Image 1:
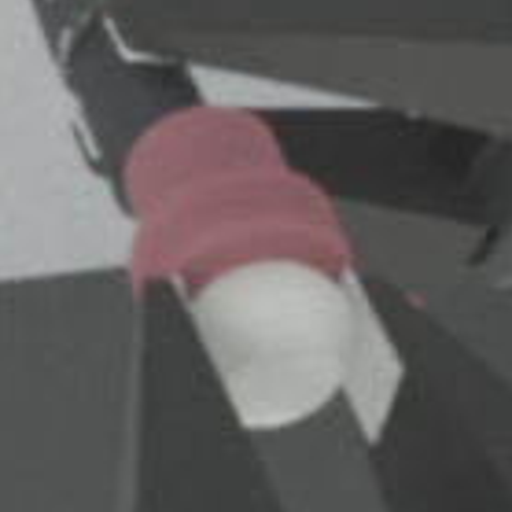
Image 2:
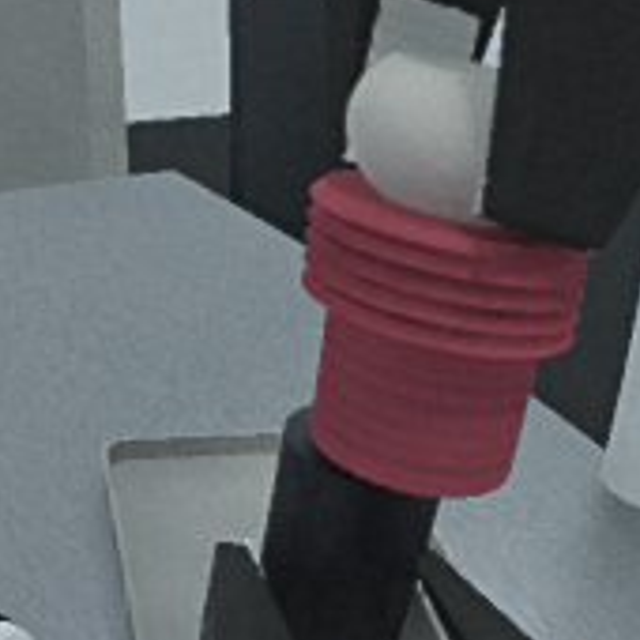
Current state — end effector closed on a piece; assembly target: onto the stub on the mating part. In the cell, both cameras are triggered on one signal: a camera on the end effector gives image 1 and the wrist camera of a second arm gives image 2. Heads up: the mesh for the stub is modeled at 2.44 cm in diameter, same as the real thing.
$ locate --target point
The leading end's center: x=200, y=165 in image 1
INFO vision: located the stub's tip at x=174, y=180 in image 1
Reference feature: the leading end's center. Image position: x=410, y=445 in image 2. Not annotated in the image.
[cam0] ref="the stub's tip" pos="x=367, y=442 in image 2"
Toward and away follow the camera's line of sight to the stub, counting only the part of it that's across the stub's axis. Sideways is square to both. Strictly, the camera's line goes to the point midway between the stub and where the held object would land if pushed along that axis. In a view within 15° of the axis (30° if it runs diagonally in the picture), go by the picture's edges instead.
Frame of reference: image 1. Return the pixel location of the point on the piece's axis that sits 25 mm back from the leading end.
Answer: x=236, y=261

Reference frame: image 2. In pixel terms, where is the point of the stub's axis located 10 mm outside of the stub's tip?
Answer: x=381, y=378

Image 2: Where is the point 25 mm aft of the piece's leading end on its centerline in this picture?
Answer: x=442, y=275

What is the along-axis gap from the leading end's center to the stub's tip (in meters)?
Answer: 0.0015

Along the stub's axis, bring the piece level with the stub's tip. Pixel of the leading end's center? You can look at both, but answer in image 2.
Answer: x=408, y=455

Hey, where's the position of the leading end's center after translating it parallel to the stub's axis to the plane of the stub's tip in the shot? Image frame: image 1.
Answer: x=198, y=160

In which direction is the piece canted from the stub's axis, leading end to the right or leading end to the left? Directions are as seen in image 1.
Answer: Right

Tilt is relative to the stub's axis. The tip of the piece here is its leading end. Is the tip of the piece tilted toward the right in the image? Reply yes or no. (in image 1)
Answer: yes

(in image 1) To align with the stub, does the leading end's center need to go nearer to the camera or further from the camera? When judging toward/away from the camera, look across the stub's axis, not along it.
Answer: Further
